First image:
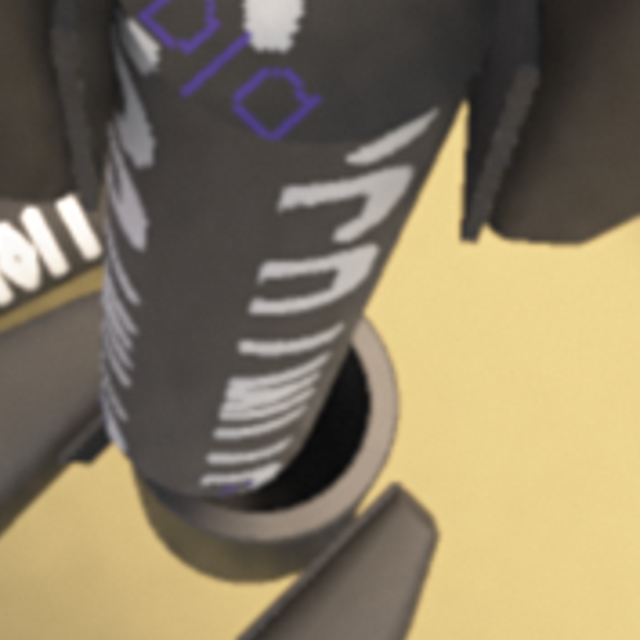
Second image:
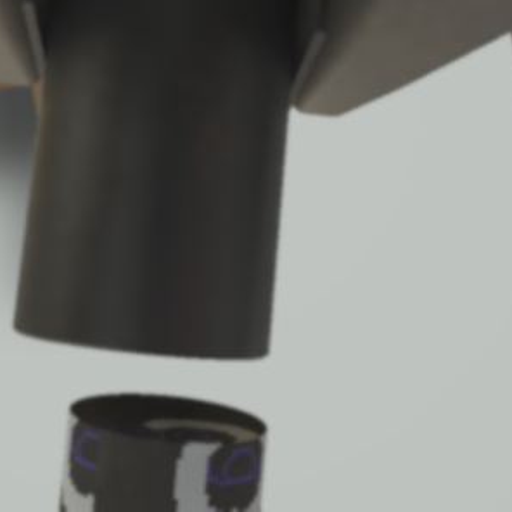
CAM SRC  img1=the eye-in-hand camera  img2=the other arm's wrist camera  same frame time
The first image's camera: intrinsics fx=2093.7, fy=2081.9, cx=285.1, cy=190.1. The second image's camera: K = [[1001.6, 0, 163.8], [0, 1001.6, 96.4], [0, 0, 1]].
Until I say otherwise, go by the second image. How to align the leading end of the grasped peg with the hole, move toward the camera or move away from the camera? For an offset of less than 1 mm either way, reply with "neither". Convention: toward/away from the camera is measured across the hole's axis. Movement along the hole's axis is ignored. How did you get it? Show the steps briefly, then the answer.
Tip at (168, 416), hole at (140, 343)
Gap along the axis ≈ 6.3 mm
Pushed straight in, it lands at (174, 349)
Its miss has a component of 2.6 px toward the camera
Scale that way ≈ 0.81 px/mm
Offset = 2.6 / 0.81 = 3.2 mm
Answer: Away
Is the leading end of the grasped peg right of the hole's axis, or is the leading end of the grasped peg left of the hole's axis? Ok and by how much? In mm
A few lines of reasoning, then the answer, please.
Tip at (168, 416), hole at (140, 343)
Gap along the axis ≈ 6.3 mm
Pushed straight in, it lands at (174, 349)
Its miss has a component of 34.6 px right
Scale that way ≈ 10.1 px/mm
Offset = 34.6 / 10.1 = 3.4 mm
Answer: Right, 3.4 mm
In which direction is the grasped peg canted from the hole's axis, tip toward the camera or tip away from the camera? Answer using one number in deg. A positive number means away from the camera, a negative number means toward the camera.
-5
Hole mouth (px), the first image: (259, 402)
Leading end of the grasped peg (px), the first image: (208, 389)
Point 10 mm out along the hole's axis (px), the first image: (262, 383)
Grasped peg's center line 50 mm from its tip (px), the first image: (250, 216)
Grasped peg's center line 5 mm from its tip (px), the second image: (163, 469)
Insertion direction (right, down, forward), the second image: [0.10, -0.98, 0.16]
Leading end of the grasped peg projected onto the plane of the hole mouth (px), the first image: (208, 401)
